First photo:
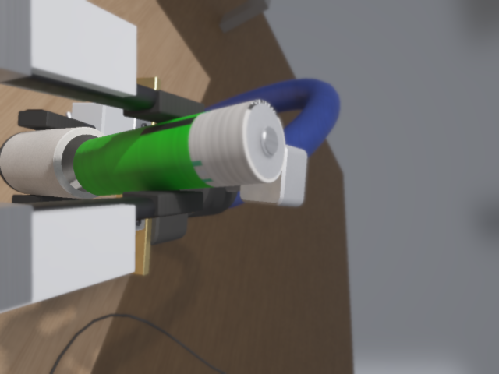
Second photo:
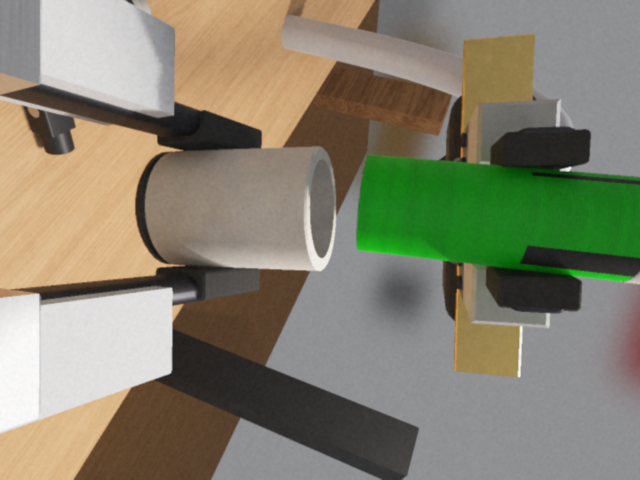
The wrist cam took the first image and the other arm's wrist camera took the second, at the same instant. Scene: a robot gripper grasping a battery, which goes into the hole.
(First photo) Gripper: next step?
Tilt the battery's back end 6° toward the bottom of the picture and 4° to the far side, pivoting on its tip. Shift the battery 1.4 mm toward the top of the picture and 1.5 mm to the far side. Then push it straight in.
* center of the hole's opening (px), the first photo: [89, 163]
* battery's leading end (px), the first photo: [100, 167]
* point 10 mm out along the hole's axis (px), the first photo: [107, 163]
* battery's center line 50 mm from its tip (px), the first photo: [206, 150]
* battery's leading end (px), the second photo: [362, 202]
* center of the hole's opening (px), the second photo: [323, 209]
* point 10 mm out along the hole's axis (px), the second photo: [368, 209]
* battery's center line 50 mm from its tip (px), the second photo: [609, 227]
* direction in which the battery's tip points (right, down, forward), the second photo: [-0.98, -0.12, 0.17]
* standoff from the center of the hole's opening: 8.5 mm
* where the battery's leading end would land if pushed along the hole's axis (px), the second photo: [324, 202]
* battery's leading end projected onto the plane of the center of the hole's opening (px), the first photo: [85, 167]

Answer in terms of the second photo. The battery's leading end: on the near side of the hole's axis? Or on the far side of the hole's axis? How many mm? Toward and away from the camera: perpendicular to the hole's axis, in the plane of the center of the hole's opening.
far side, 1.5 mm

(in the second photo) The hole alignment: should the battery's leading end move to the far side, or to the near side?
near side
